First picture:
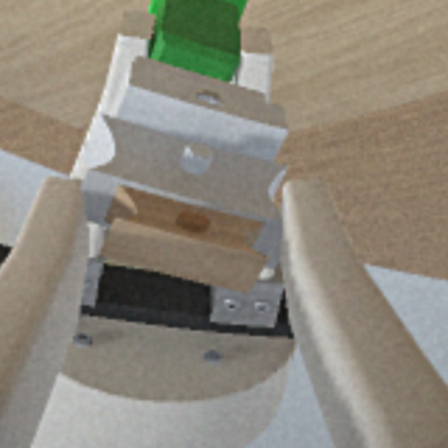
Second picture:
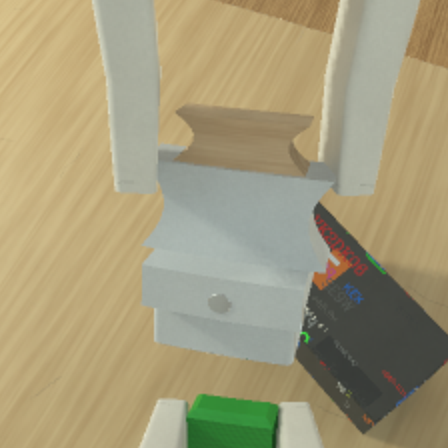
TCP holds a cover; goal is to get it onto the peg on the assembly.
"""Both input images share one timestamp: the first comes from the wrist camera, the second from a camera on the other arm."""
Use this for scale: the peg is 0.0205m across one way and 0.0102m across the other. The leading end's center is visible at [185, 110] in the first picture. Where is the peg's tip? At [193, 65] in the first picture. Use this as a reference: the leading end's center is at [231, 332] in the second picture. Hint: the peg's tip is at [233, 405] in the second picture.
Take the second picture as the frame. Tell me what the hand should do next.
Swing the cover's back end 2° to the left and 4° away from the viewer, pivoting on its leading end. Move the cover 1.0 mm to the right and 1.5 mm away from the viewer. Then push it straight on.
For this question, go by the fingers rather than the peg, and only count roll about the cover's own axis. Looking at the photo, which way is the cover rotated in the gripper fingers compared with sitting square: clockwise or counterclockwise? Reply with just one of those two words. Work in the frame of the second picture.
clockwise
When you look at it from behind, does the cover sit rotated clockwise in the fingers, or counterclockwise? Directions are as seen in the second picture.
clockwise
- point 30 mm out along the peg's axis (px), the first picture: [189, 121]
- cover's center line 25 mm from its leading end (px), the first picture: [184, 174]
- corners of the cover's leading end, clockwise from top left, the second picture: [179, 300], [304, 319], [292, 367], [151, 342]
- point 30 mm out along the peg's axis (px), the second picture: [236, 298]
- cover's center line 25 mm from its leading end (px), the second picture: [237, 233]
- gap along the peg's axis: 22.0 mm
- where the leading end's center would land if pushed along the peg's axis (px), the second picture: [229, 408]
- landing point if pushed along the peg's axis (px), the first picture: [188, 70]
